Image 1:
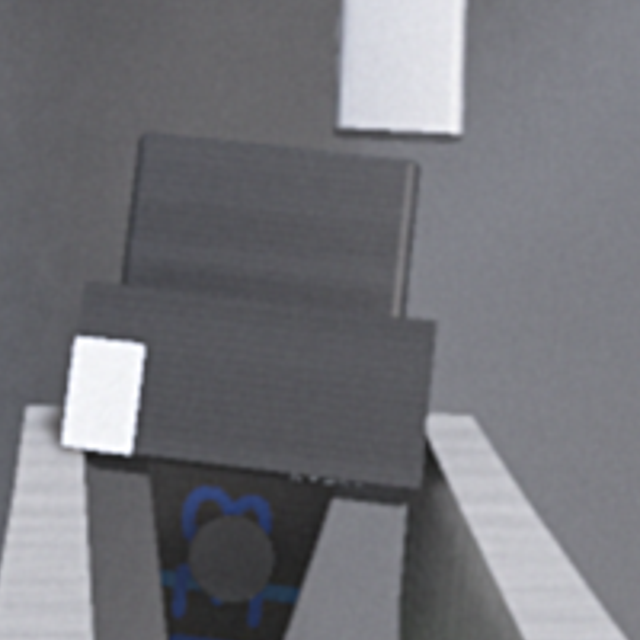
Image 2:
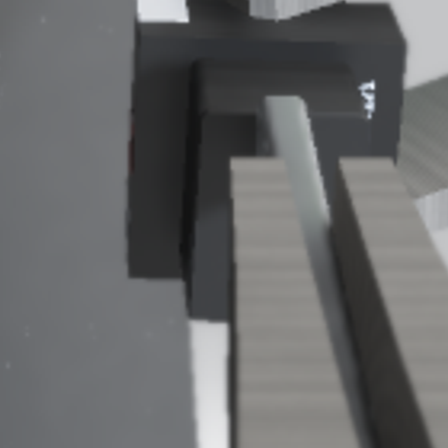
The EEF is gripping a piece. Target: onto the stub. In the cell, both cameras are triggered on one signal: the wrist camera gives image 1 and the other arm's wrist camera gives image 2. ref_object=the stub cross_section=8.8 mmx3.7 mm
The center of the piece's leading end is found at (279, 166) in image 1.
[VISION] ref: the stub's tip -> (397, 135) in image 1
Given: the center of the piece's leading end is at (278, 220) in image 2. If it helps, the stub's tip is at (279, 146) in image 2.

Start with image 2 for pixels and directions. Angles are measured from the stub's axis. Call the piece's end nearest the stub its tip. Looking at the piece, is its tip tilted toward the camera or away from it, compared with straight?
toward
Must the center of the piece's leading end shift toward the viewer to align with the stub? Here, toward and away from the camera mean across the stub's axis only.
yes
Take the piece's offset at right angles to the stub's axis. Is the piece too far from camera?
Yes
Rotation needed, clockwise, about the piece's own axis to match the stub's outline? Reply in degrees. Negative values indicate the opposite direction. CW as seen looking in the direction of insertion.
2
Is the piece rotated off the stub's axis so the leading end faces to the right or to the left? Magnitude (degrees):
1° right
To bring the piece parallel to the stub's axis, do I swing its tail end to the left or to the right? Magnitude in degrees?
1° right
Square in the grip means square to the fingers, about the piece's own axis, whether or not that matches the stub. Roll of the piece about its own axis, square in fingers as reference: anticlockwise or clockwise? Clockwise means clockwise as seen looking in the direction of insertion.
anticlockwise
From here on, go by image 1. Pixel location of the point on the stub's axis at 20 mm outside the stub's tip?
(386, 422)
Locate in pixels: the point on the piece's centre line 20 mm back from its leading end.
(246, 453)
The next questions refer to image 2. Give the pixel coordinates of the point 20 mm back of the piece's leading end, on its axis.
(256, 122)
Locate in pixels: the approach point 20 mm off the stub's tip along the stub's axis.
(259, 39)
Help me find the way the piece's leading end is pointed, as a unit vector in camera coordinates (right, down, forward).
[0.01, 0.31, -0.95]
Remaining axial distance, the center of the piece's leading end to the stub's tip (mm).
2.7 mm
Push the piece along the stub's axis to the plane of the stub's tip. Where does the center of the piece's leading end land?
(281, 237)
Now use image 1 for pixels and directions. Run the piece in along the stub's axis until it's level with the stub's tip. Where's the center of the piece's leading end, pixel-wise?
(281, 128)
